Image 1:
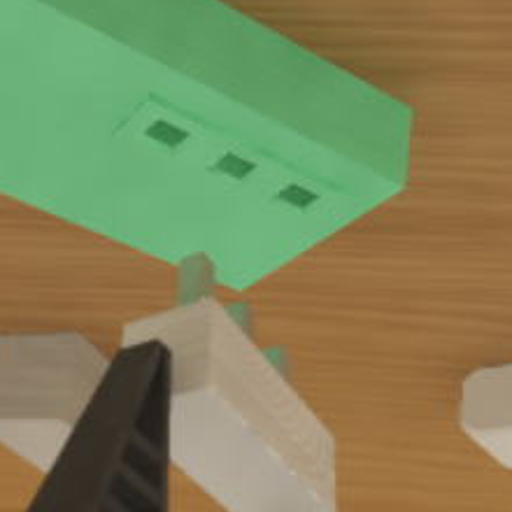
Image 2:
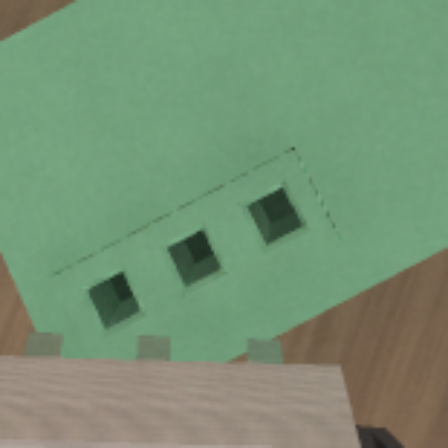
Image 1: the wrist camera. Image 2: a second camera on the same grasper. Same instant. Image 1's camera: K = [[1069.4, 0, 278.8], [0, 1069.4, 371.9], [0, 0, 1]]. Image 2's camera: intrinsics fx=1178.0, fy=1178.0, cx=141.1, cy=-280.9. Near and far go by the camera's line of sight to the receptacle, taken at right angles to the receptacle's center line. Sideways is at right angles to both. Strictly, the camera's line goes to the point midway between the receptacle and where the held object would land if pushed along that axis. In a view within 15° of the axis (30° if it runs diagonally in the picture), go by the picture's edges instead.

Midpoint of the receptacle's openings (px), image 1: [234, 169]
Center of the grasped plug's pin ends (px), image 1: [238, 310]
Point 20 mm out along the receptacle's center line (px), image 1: [215, 282]
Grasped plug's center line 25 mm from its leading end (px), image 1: [234, 459]
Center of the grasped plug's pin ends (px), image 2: [153, 352]
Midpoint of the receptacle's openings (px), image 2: [193, 259]
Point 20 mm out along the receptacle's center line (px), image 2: [174, 305]
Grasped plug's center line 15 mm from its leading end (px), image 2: [151, 437]
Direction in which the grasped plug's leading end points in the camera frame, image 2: [0.03, -0.02, 1.00]
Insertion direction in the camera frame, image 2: [0.15, 0.19, 0.97]
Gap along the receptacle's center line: 24.2 mm
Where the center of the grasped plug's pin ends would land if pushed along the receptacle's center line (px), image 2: [179, 289]
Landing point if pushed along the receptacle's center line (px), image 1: [260, 171]
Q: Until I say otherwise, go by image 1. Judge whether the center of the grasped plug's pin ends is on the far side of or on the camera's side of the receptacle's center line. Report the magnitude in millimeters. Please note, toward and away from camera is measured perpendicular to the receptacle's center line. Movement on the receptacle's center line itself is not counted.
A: Camera's side, 0.7 mm
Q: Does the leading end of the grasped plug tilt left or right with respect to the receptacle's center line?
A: Left
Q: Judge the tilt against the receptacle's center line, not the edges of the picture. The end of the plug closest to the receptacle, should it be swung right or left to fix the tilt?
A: It should be swung right.
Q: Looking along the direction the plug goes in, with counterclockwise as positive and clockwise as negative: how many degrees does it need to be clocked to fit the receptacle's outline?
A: 29.5°
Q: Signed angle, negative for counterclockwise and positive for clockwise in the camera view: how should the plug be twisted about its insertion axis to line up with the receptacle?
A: -29.5°
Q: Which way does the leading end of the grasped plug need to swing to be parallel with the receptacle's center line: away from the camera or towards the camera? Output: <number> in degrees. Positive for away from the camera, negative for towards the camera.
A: -12.6
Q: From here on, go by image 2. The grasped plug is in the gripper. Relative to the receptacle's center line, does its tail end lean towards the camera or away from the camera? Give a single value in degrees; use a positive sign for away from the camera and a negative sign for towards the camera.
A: 8.0
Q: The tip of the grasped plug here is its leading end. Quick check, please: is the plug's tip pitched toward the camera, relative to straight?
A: Yes
